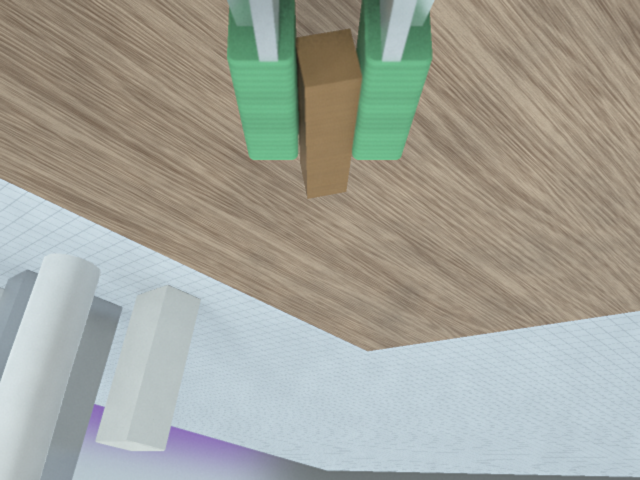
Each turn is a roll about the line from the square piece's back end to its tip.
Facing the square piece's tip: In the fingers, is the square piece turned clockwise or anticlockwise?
clockwise

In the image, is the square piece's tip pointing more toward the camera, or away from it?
away

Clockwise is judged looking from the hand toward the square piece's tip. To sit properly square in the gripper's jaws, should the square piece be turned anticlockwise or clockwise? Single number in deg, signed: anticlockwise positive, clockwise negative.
-11

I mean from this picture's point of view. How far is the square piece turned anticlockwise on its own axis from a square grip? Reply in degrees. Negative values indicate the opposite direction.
+11
